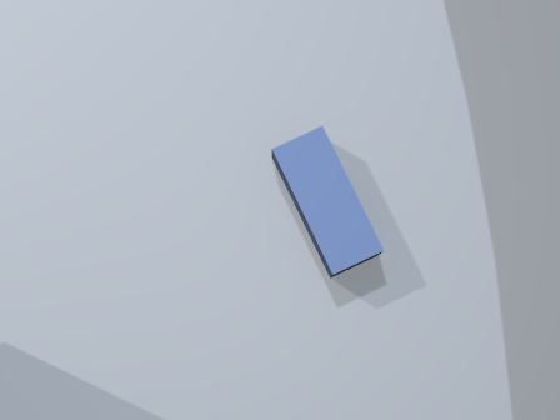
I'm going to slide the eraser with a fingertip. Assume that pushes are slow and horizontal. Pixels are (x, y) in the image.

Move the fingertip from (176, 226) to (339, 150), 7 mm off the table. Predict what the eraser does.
It slides, and turns clockwise by about 55° (seen from above).

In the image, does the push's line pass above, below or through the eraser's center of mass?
Above it

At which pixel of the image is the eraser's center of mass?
(326, 203)

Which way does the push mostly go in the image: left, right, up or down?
right
